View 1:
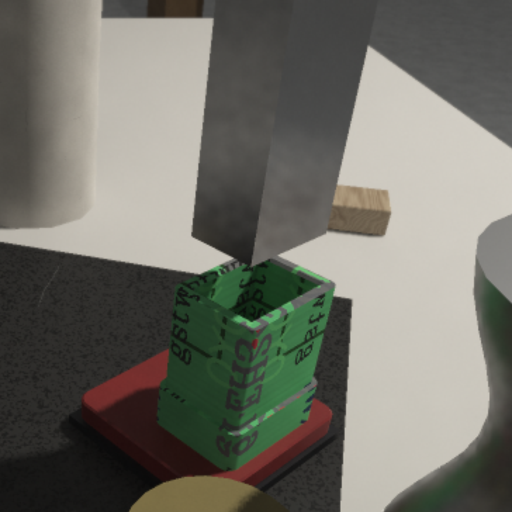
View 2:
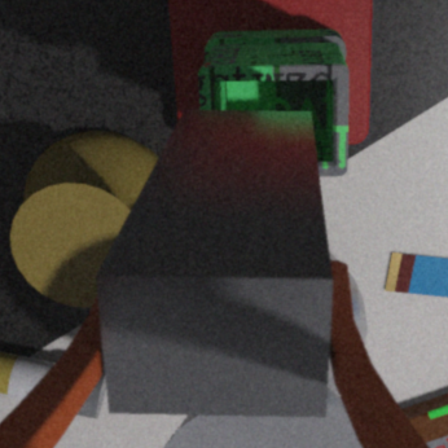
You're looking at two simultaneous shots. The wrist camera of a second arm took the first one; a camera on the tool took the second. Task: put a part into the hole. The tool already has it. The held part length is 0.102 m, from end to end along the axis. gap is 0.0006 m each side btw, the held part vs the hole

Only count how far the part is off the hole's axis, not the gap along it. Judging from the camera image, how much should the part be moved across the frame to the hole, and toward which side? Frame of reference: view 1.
2 mm toward the right
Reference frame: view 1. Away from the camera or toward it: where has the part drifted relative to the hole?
Toward it
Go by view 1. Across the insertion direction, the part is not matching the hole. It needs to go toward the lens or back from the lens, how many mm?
Back from the lens, 7 mm.
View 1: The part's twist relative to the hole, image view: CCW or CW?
CW
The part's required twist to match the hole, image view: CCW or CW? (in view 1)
CCW
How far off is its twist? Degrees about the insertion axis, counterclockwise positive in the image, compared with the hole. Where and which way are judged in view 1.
-2
